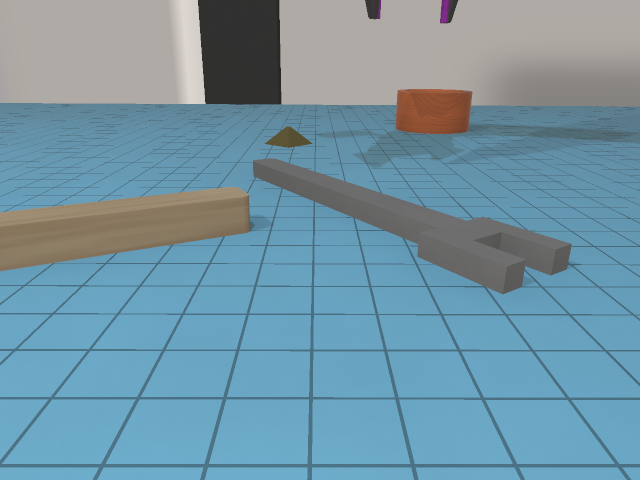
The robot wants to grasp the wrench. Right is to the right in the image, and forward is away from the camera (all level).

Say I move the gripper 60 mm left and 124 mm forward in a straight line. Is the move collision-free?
Yes
